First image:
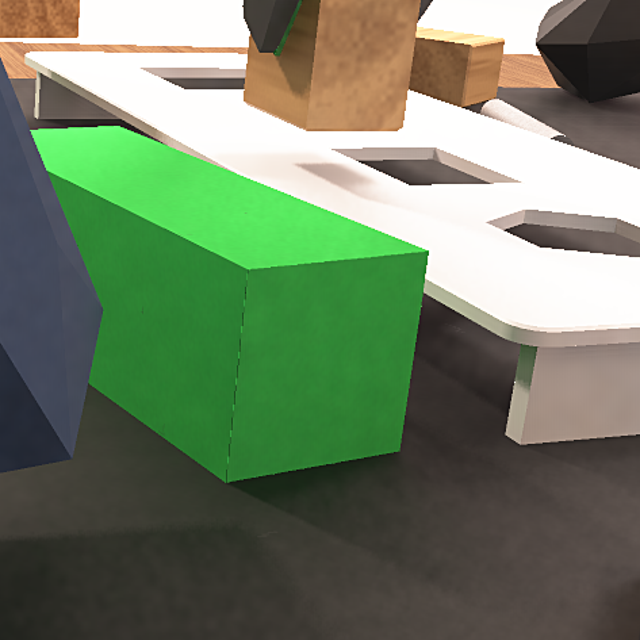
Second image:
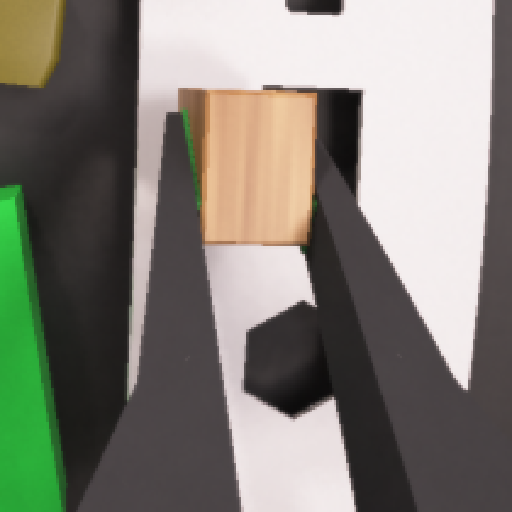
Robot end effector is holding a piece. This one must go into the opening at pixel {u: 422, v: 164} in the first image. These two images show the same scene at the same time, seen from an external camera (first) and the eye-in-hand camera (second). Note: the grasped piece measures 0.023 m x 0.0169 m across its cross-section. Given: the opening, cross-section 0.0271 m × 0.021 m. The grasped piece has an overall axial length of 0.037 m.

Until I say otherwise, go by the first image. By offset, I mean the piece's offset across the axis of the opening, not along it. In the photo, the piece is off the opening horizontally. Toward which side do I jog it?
The right side

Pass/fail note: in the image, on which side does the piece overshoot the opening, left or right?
Left

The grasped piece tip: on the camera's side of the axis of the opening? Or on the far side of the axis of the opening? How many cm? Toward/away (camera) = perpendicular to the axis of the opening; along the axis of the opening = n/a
Camera's side, 0.90 cm

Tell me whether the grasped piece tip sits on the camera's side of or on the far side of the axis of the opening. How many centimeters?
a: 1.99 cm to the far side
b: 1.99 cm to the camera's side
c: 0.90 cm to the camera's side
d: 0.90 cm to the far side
c

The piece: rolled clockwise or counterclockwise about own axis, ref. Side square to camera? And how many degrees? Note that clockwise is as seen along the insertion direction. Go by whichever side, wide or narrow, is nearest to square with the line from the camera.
Counterclockwise, 29 degrees
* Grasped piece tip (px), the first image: (320, 117)
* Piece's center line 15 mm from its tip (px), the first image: (331, 22)
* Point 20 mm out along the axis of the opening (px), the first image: (440, 43)
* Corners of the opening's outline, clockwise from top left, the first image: (328, 148), (434, 146), (524, 183), (409, 185)
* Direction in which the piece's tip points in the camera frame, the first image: [-0.06, 0.94, 0.35]
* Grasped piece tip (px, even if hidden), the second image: (220, 150)
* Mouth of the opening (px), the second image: (311, 155)
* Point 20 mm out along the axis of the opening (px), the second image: (338, 164)
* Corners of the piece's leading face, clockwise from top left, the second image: (181, 91), (263, 93), (259, 209), (177, 207)
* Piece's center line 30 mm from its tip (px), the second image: (250, 164)
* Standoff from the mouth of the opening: 0.78 cm
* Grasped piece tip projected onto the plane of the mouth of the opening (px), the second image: (214, 147)
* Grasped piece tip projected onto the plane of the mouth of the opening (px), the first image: (314, 165)

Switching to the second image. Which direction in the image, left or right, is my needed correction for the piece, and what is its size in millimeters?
Right, 19.5 mm

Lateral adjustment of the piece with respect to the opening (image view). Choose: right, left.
Right
